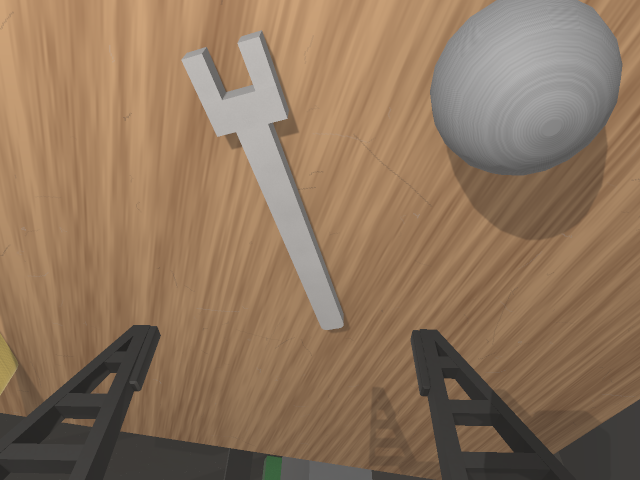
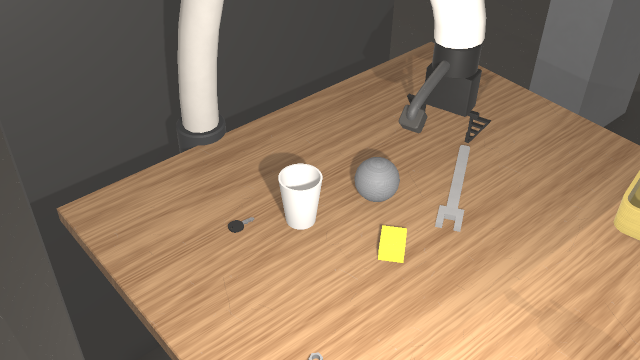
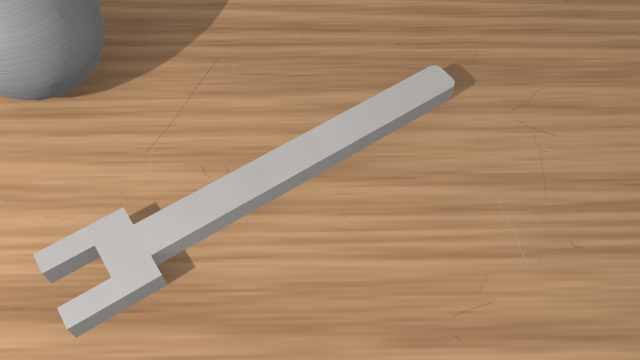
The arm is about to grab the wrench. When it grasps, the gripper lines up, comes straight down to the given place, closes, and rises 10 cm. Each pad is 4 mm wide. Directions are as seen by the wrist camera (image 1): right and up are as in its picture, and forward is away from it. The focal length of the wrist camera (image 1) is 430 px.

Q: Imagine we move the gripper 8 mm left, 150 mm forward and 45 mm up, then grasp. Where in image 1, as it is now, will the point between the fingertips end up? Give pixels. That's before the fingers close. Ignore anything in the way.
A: [291, 205]

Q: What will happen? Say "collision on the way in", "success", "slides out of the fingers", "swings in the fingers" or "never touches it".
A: success
